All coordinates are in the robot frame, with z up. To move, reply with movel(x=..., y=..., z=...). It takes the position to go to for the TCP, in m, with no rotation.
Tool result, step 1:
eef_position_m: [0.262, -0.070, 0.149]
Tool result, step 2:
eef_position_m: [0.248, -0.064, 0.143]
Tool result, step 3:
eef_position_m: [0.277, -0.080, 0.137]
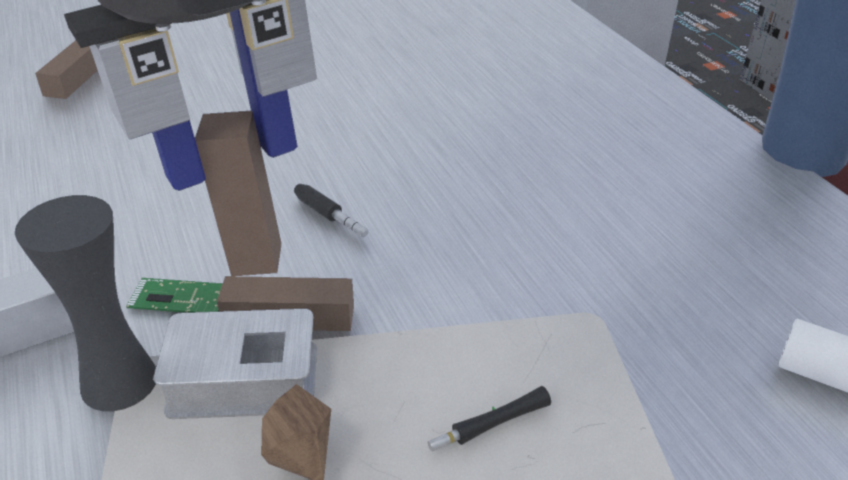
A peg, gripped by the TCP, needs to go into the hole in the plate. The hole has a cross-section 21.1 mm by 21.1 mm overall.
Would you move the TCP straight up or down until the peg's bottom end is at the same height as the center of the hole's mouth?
movel(x=0.277, y=-0.080, z=0.080)

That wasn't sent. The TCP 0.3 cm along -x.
movel(x=0.274, y=-0.080, z=0.137)

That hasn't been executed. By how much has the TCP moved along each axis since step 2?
[0.029, -0.016, -0.006]
